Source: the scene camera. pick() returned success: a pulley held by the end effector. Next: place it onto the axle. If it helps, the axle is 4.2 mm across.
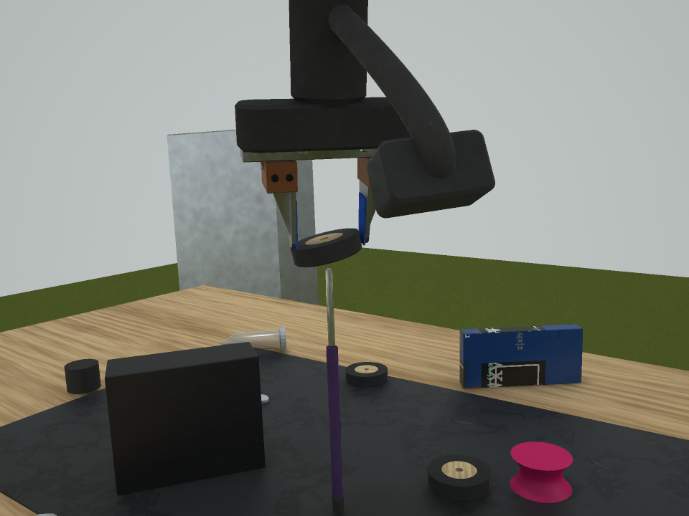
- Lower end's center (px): [328, 256]
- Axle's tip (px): [328, 268]
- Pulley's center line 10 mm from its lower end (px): [324, 240]
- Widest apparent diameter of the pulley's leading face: 70 px
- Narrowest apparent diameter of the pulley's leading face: 15 px
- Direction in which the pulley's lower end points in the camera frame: [0.24, 0.95, 0.22]
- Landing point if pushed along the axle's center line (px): [328, 266]
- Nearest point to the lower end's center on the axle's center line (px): [328, 258]
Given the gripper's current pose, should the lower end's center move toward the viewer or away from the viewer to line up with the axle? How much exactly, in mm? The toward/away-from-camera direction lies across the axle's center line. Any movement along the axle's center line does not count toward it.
Unclear from this view: probably between 14 mm toward and 0 mm. A closer look or another angle would help.
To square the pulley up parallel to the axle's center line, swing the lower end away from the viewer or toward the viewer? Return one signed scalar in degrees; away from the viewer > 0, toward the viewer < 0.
-2.8
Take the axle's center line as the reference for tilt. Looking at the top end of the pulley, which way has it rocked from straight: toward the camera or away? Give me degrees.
Toward the camera, 2.8°
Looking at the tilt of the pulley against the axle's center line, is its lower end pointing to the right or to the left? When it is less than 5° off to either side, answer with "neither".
Right
